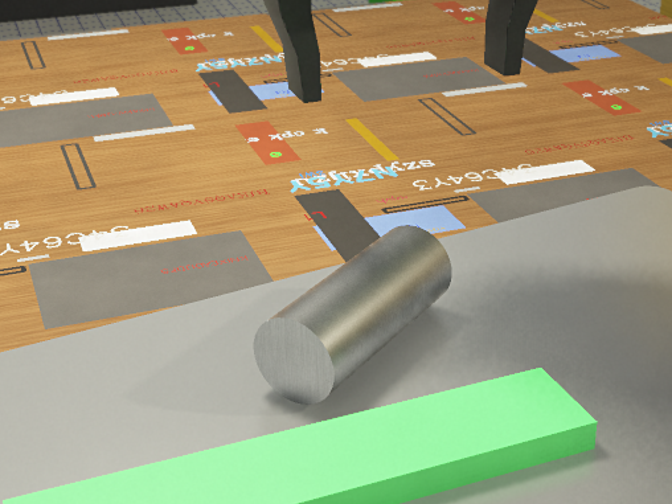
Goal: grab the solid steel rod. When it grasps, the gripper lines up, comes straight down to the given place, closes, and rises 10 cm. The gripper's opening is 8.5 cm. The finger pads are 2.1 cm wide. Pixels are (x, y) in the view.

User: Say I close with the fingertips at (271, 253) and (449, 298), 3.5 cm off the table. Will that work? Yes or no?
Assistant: No
